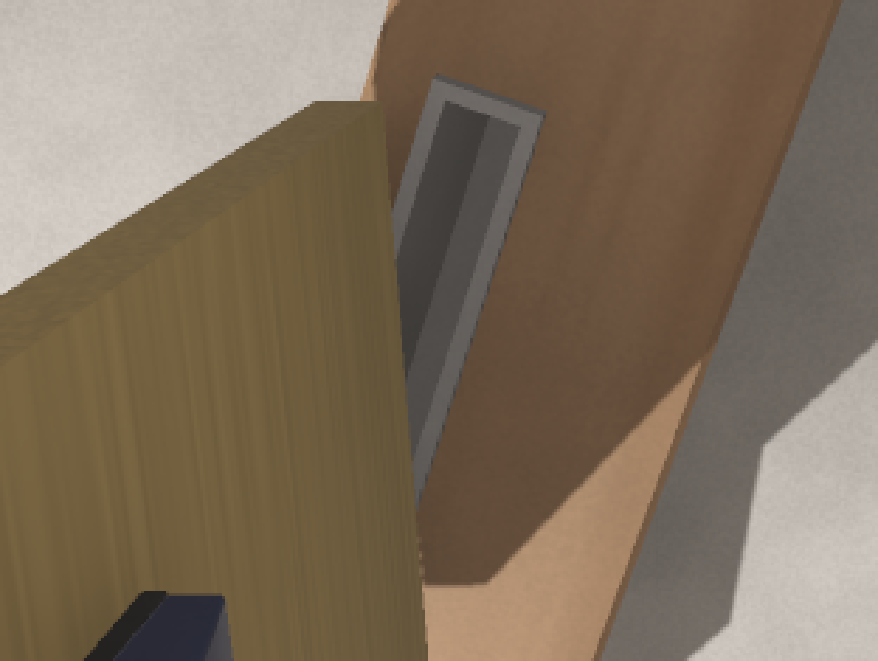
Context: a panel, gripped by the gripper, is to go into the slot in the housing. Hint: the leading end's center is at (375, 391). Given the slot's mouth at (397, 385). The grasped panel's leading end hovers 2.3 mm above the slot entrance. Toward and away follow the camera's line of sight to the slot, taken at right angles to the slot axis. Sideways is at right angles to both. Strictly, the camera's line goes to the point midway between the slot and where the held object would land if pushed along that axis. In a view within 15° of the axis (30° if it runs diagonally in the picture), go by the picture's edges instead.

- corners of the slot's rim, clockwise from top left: (444, 100), (520, 126), (353, 645), (283, 623)
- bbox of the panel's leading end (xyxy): [316, 100, 429, 657]
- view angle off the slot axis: 34 degrees
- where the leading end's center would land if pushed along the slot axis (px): (383, 379)
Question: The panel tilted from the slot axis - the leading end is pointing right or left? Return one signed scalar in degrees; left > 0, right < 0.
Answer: -1
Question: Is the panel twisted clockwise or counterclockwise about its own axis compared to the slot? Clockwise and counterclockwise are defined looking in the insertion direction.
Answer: counterclockwise
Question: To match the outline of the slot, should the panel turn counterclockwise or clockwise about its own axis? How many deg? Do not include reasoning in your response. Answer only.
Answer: 20 degrees clockwise
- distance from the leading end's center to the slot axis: 1.5 mm
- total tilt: 1 degree
